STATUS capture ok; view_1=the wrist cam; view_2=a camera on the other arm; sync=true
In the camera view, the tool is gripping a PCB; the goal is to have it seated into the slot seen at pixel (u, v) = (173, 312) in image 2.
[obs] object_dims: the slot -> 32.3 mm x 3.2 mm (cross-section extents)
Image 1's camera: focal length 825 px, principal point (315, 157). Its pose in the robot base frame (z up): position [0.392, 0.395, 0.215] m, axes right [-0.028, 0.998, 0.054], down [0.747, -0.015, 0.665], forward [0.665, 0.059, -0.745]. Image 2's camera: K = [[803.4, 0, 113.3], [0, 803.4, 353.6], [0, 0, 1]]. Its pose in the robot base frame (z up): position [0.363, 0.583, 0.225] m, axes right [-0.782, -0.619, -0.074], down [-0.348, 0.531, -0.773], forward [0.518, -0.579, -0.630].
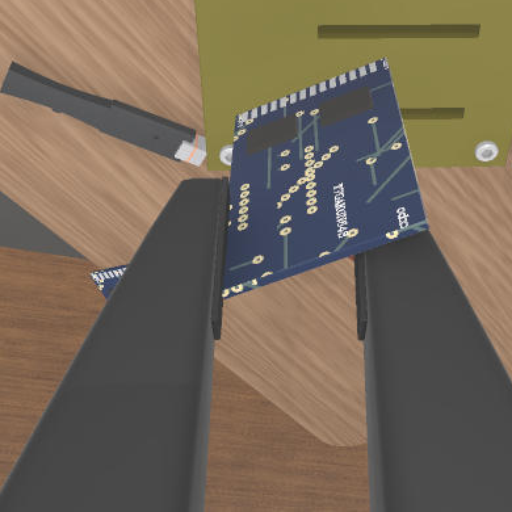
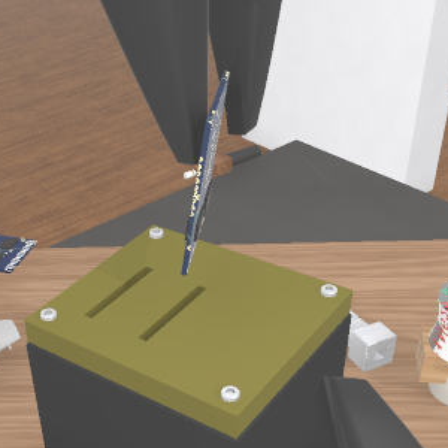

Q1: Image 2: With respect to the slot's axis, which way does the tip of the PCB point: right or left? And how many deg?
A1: Left, 8 deg
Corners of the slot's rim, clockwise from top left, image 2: (137, 337), (198, 285), (206, 288), (146, 341)
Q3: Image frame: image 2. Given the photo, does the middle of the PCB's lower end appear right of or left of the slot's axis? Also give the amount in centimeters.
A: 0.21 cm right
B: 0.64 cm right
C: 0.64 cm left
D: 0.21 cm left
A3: B
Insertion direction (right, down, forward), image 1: [-0.05, -0.66, 0.74]
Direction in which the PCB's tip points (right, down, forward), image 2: [-0.07, 0.72, 0.69]
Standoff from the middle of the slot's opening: 1.23 cm
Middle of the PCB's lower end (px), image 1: (311, 89)
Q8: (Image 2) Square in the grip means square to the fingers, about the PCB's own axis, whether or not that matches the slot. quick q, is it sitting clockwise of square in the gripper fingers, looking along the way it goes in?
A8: no
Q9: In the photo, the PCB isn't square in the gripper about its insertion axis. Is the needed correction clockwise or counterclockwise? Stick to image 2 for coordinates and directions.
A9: Clockwise
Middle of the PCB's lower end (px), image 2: (192, 247)
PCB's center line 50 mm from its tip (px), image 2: (218, 97)
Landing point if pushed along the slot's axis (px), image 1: (307, 52)
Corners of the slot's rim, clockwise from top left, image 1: (318, 25), (480, 24), (478, 37), (317, 38)
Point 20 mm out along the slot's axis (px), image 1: (413, 92)
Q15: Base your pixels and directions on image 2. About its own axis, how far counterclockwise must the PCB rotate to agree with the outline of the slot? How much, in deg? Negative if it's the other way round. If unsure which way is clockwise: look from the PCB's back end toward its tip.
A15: -24
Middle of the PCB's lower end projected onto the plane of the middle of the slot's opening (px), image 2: (193, 279)
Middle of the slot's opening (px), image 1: (399, 31)
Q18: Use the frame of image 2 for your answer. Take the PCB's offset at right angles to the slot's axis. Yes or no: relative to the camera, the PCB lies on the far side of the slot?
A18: Yes
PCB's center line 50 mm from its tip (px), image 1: (322, 257)
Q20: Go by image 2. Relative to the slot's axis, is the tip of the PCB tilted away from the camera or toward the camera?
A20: Away
